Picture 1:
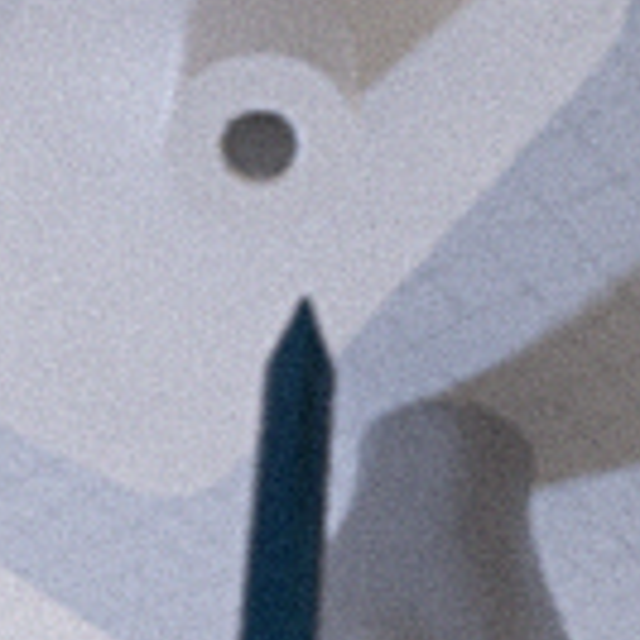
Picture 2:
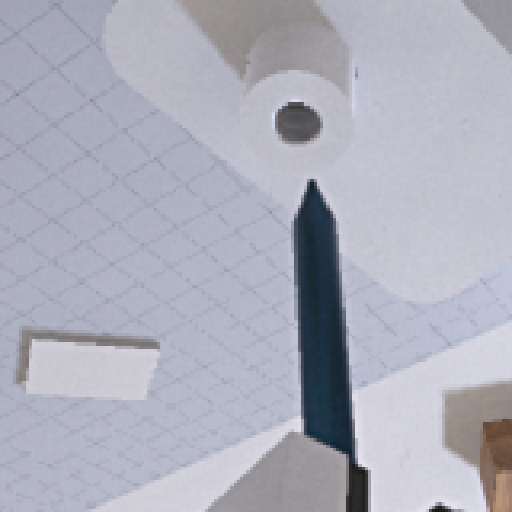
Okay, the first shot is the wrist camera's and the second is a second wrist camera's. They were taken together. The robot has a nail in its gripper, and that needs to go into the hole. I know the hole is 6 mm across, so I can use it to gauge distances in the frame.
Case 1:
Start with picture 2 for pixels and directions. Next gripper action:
Tilt the nail's tail end 5° left and 3° to the near side, pivoting on its tip. Move the nail 2.4 mm left and 3.2 mm to the far side. Then push it straight in.
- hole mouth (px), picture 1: [260, 147]
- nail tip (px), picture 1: [305, 299]
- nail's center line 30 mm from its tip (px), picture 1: [278, 633]
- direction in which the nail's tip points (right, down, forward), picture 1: [0.07, -0.83, 0.56]
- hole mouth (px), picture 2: [297, 124]
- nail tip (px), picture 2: [311, 181]
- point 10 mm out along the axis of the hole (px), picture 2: [292, 170]
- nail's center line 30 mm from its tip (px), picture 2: [325, 381]
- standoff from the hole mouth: 16.2 mm
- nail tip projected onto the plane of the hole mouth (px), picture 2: [317, 103]
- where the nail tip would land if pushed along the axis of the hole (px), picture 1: [305, 172]
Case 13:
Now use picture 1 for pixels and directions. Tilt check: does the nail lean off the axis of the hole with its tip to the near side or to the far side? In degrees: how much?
near side, 5°
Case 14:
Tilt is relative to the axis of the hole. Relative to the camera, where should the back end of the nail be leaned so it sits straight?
Toward the camera
